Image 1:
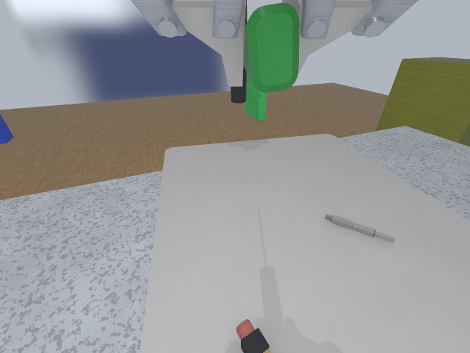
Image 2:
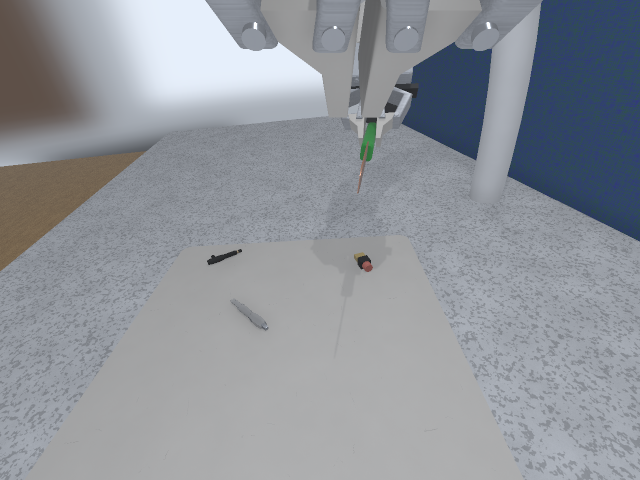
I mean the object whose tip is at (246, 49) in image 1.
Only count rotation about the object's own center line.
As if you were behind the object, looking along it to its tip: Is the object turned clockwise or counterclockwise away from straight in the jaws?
Counterclockwise
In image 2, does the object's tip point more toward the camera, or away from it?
Toward
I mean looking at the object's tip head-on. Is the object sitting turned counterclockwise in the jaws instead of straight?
No
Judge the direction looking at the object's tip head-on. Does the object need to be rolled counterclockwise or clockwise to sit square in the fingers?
Counterclockwise
